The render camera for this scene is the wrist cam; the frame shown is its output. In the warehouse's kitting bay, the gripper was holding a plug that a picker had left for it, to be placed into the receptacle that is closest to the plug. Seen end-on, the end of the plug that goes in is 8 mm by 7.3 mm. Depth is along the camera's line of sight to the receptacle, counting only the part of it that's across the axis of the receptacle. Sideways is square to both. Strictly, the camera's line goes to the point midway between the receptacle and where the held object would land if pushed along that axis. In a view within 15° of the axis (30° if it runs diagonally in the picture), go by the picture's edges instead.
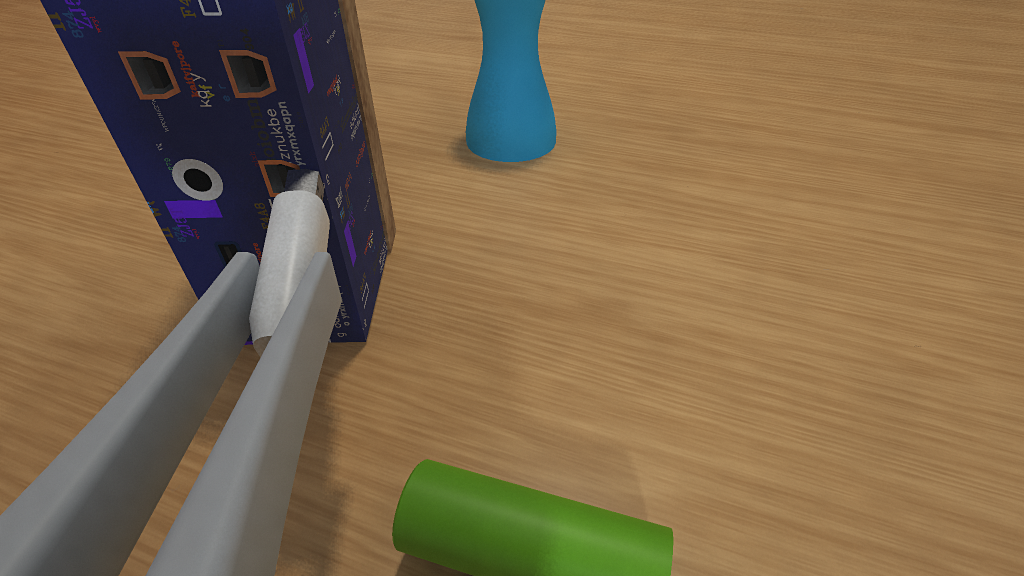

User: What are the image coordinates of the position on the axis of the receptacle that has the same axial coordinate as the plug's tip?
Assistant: [282, 180]
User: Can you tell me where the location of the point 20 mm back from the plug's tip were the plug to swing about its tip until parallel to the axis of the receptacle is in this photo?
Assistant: [285, 223]
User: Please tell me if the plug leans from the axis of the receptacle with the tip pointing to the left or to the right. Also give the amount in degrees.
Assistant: 11° left
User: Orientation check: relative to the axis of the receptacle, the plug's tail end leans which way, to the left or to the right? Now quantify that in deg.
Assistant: 11° right
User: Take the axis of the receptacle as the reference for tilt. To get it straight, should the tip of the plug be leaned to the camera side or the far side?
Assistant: Lean it 5° to the far side.
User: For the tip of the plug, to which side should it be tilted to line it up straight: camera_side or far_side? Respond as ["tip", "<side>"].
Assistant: ["tip", "far_side"]
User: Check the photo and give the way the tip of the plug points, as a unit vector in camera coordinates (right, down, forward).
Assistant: [-0.13, -0.78, 0.61]
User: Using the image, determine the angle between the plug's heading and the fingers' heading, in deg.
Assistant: 15
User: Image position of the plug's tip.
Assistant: [307, 180]
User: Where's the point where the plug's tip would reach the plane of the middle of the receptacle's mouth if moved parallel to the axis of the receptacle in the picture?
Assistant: [308, 178]
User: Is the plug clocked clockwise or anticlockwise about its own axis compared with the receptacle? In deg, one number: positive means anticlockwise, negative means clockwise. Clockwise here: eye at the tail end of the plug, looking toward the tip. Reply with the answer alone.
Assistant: 0
